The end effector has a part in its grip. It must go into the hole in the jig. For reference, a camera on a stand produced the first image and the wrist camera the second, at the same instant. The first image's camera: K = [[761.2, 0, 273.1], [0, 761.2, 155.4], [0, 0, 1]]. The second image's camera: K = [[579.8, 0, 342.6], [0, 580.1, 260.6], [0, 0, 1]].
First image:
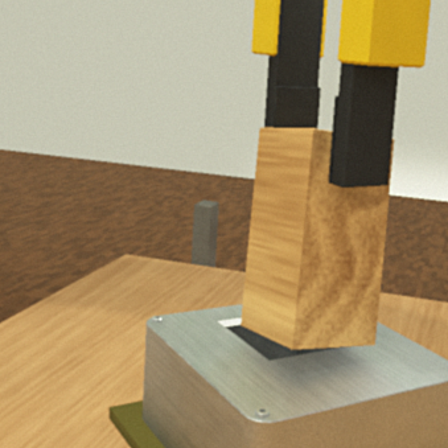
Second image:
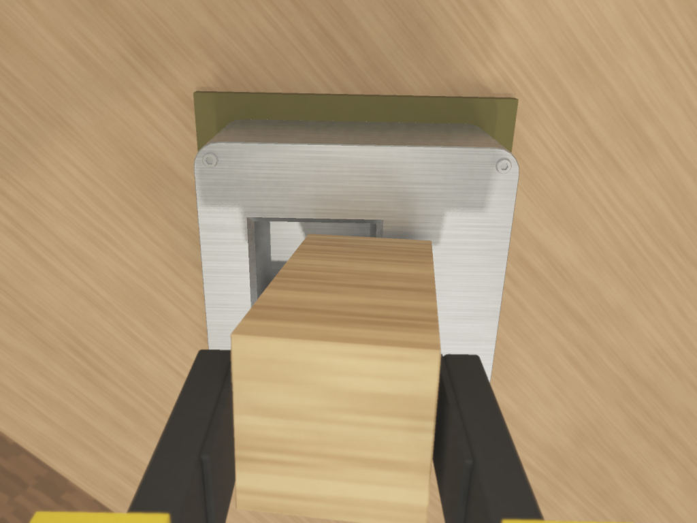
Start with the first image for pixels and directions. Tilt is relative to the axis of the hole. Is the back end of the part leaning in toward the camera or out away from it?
away

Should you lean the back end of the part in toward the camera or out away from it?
toward

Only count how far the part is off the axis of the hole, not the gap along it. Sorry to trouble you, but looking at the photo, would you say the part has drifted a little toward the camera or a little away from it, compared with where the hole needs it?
toward

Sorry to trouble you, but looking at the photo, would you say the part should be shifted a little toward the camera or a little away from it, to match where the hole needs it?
away

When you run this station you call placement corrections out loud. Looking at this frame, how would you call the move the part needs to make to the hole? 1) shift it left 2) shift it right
1

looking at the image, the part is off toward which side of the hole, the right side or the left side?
the right side
